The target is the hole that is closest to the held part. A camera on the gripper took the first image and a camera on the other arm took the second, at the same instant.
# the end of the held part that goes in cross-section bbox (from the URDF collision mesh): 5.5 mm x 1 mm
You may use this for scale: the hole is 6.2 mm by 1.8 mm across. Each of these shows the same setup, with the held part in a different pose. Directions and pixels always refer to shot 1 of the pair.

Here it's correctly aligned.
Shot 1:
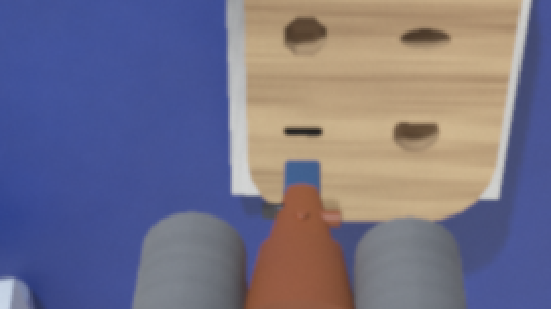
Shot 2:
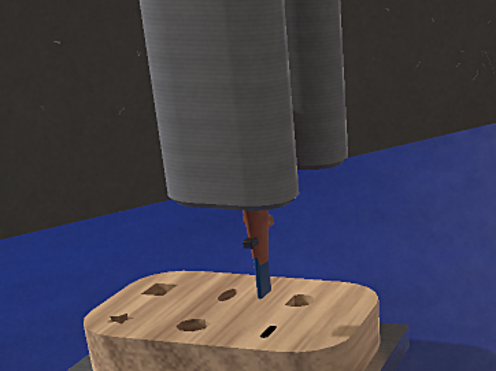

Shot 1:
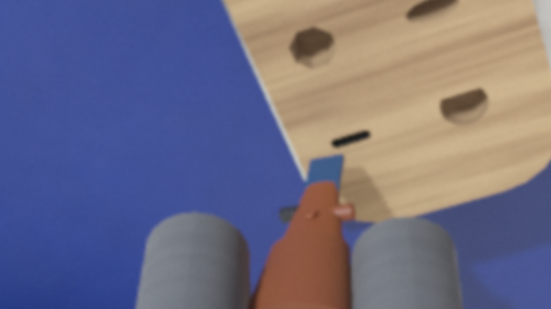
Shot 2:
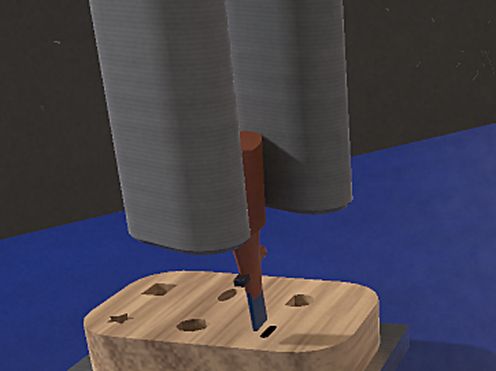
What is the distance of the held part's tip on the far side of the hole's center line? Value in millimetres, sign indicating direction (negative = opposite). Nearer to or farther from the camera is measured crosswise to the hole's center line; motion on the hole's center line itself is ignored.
1

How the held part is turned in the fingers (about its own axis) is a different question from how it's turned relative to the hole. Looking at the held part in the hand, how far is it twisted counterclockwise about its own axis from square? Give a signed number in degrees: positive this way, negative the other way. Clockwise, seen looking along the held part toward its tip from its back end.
18
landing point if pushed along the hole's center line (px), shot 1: (327, 146)
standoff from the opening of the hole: 3 mm

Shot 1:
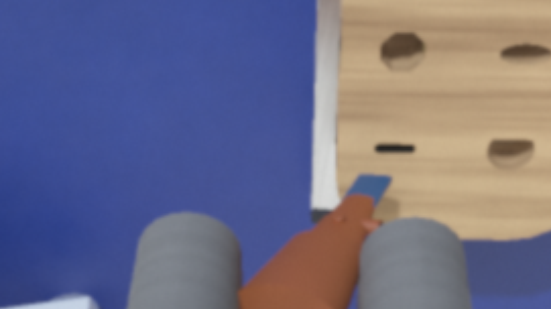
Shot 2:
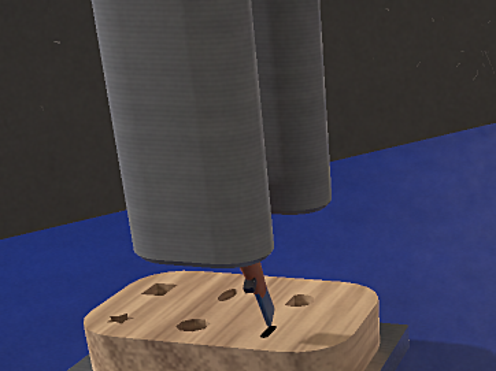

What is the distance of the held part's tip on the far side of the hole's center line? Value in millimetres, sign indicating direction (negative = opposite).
2

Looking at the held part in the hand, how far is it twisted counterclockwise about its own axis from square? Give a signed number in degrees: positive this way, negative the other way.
9
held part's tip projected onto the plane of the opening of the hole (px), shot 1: (374, 159)
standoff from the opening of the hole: 4 mm

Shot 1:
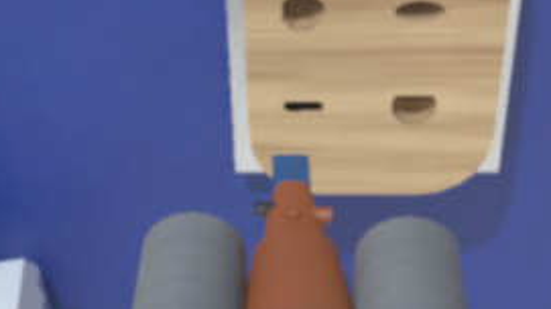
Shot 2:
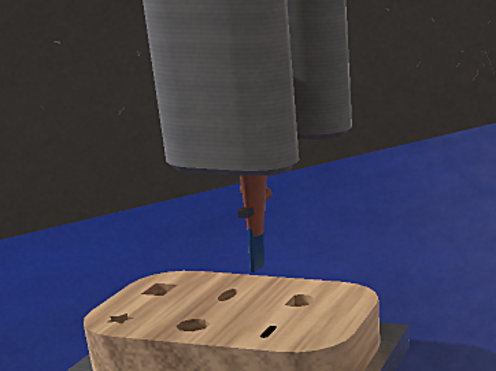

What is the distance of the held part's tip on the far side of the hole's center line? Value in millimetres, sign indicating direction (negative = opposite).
0

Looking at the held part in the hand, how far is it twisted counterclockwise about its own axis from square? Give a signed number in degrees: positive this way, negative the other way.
0
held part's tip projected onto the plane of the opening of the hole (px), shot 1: (292, 105)
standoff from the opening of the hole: 14 mm

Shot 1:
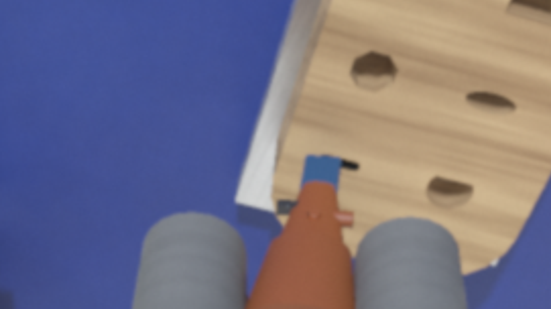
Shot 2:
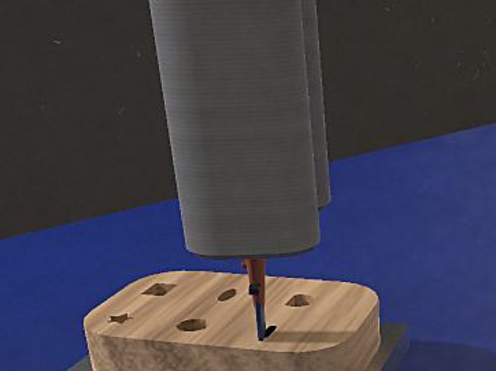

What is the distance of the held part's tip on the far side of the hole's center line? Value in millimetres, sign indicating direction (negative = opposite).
-1

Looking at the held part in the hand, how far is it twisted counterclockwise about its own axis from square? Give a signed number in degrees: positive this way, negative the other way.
0
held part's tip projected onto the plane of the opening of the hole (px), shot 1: (323, 157)
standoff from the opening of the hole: 0 mm
